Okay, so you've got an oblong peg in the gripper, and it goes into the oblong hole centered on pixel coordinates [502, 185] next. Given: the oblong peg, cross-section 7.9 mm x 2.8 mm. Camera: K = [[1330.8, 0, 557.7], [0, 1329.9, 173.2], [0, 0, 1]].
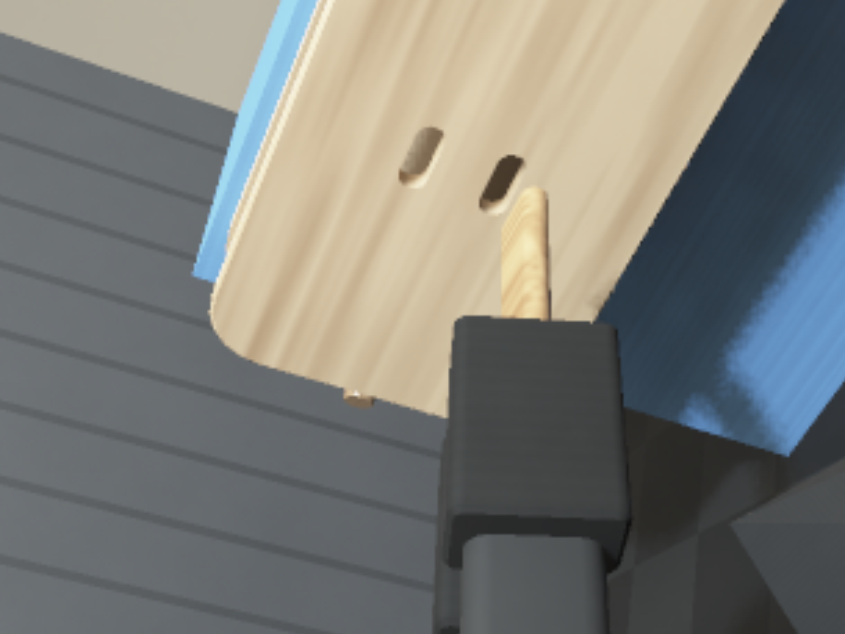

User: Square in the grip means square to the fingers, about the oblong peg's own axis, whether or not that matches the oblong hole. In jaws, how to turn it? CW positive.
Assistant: -17°
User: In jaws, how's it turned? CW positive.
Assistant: +17°
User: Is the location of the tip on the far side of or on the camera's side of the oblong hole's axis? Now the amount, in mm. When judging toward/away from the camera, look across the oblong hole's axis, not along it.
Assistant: camera's side, 3.2 mm
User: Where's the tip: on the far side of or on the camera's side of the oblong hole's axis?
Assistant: camera's side
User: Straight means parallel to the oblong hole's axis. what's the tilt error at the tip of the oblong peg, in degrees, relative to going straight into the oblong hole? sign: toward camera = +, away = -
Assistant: +9°
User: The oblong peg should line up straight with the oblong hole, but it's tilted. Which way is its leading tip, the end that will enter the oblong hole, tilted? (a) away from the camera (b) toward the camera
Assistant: b
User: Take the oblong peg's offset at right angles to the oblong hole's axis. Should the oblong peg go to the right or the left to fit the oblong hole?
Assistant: It should go to the left.
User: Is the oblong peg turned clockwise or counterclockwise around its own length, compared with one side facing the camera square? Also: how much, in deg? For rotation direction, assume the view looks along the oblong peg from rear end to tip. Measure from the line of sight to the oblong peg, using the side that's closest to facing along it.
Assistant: clockwise, 23°
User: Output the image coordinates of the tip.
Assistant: [524, 213]
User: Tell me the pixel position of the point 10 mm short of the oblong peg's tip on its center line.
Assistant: [525, 285]
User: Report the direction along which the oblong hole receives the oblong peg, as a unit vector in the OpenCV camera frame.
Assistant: [-0.05, -0.55, 0.83]
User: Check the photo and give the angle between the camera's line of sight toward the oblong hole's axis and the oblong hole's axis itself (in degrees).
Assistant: 34°
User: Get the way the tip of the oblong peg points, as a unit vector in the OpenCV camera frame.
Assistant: [-0.03, -0.68, 0.74]
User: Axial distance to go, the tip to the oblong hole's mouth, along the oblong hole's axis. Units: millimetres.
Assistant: 10.2 mm
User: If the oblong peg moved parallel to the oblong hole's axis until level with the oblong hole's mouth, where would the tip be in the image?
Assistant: [521, 160]
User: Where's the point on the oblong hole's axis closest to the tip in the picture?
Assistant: [504, 239]
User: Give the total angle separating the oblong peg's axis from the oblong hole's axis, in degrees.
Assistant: 9°
